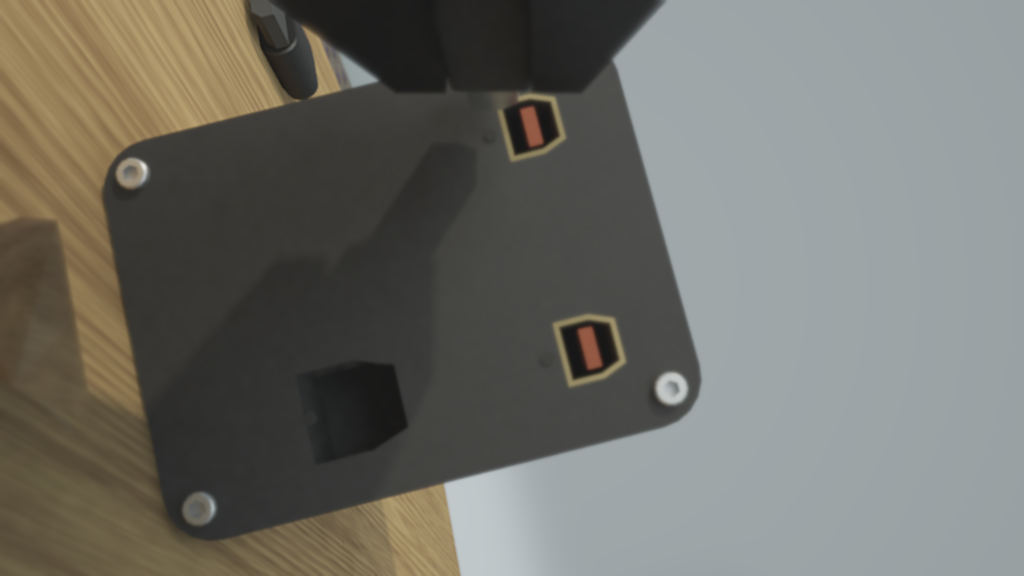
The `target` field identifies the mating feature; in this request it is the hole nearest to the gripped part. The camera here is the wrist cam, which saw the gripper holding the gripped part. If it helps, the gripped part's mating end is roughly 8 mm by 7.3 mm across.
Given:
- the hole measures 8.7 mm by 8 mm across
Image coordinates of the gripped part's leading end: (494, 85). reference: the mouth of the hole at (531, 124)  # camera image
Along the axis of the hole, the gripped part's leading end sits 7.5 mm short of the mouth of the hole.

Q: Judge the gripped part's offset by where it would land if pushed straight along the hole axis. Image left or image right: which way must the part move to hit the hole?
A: Image right
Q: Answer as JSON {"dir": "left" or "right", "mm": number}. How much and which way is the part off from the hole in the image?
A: {"dir": "left", "mm": 5.4}
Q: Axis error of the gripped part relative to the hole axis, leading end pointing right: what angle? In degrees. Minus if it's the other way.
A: 0
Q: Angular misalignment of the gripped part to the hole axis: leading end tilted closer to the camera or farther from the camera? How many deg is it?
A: 0°
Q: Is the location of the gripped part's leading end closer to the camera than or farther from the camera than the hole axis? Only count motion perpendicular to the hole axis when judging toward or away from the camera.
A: farther
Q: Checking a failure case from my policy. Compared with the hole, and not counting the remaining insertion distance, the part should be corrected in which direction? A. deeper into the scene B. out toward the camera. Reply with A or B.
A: B
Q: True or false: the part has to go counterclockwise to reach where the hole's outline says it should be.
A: True.
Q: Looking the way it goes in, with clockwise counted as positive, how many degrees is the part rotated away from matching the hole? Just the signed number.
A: +15
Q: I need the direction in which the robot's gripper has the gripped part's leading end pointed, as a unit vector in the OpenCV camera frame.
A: [0.02, 0.13, 0.99]
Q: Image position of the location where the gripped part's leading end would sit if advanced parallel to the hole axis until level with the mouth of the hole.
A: (496, 102)
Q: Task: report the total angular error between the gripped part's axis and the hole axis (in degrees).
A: 0°
